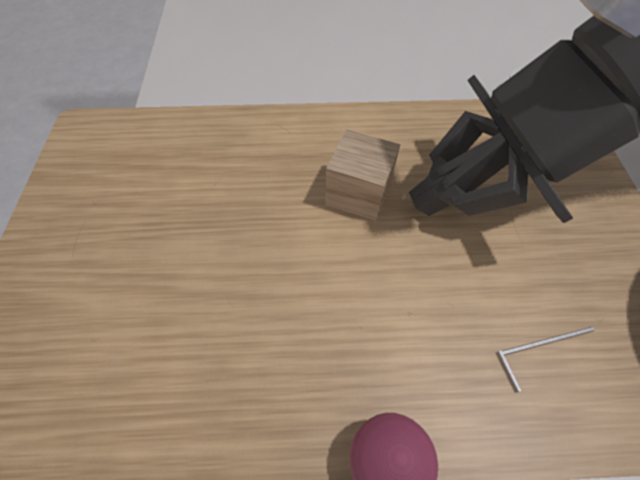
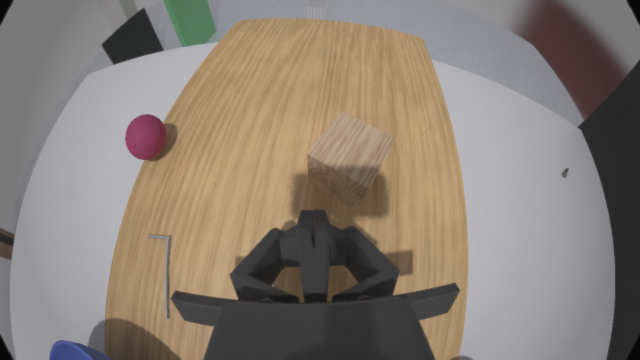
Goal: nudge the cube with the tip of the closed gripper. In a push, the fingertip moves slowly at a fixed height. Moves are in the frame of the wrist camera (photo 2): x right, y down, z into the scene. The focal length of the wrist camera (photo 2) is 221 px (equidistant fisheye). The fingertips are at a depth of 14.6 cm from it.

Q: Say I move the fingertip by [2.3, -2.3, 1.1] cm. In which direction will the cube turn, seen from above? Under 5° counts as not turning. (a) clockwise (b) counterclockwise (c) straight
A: b

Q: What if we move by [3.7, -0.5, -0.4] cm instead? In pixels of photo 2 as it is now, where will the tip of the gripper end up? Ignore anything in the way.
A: [369, 215]
